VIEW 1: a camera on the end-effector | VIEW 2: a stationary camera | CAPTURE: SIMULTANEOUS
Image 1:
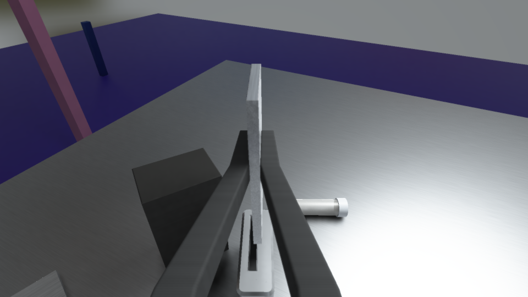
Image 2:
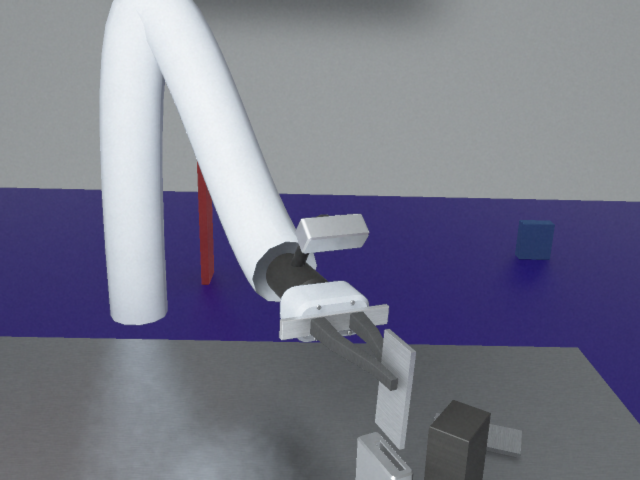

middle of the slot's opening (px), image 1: [253, 240]
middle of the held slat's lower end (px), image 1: [258, 215]
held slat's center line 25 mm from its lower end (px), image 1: [257, 185]
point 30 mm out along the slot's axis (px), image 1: [253, 209]
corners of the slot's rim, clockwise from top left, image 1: [250, 215], [257, 215], [256, 269], [247, 269]
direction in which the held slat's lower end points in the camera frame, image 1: [0.01, 0.81, 0.59]
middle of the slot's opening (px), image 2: [389, 455]
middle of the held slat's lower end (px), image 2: [389, 435]
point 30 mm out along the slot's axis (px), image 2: [391, 423]
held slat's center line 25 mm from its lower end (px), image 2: [392, 407]
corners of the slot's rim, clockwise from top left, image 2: [374, 442], [379, 440], [404, 468], [399, 470]
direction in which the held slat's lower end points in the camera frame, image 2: [-0.06, 0.95, 0.32]
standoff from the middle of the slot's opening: 22 mm
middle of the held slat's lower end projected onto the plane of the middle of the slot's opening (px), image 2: [387, 457]
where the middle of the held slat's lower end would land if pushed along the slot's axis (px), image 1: [258, 237]
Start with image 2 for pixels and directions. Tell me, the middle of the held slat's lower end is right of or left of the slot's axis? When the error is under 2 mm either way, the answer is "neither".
neither
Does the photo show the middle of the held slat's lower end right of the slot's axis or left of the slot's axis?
left
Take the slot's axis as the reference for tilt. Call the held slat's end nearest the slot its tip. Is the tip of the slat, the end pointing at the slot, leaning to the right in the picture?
No
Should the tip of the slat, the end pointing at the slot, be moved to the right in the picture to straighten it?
Yes
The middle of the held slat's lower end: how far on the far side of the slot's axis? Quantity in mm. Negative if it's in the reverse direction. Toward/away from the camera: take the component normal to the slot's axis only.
-4
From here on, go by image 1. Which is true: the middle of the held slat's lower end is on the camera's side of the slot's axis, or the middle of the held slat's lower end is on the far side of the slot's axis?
far side
